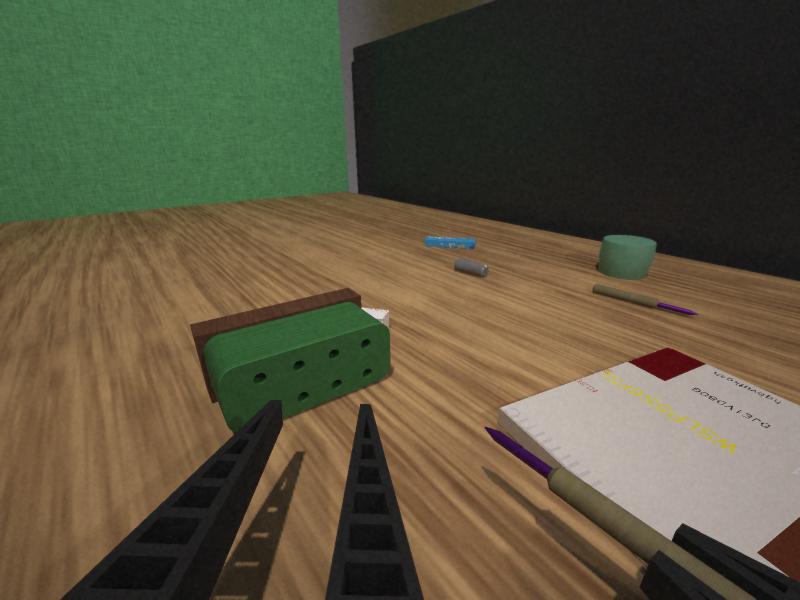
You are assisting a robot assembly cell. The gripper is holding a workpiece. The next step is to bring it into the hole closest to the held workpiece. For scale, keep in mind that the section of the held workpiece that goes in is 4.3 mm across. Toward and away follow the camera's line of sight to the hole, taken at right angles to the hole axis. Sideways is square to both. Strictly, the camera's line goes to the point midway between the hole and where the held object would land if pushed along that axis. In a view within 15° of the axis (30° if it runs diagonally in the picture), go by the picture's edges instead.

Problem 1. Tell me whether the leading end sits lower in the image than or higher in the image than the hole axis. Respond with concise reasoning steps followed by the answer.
Leading end at (484, 427), hole at (365, 344)
Gap along the axis ≈ 88.1 mm
Pushed straight in, it lands at (371, 338)
Its miss has a component of 7.9 px up in the image
Scale that way ≈ 1.78 px/mm
Offset = 7.9 / 1.78 = 4.4 mm
So: higher
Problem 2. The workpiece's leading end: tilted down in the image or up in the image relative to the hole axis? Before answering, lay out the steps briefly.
Leading end at (484, 427)
50 mm back along its center line: (612, 518)
If it were straight, that would be at (608, 523)
The difference has a component of 6.6 px up in the image
At about 3.41 px/mm, that's 6.6 / 3.41 = 1.9 mm
Its rear end leans asin(1.9 / 50) = 2° that way, so its leading end points down in the image
So: down
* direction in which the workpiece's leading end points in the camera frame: [-0.61, -0.32, 0.72]
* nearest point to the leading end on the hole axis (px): (477, 435)
